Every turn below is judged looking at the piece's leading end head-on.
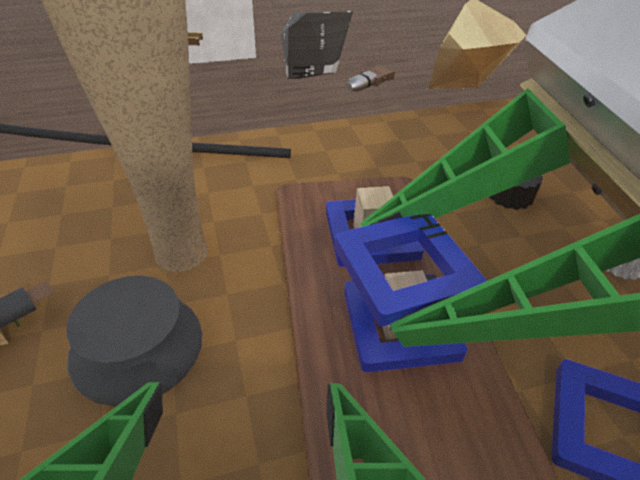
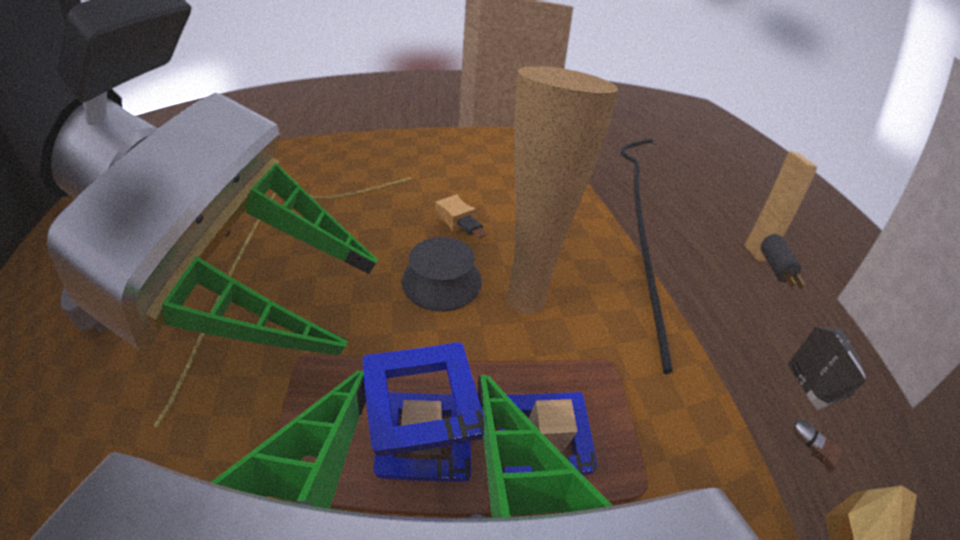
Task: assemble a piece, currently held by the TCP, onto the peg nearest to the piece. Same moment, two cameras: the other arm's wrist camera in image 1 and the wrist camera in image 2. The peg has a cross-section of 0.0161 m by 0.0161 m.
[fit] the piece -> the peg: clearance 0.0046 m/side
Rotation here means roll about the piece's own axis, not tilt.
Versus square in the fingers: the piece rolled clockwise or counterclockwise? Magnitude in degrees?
13° clockwise

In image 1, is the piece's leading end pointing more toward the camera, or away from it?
Away
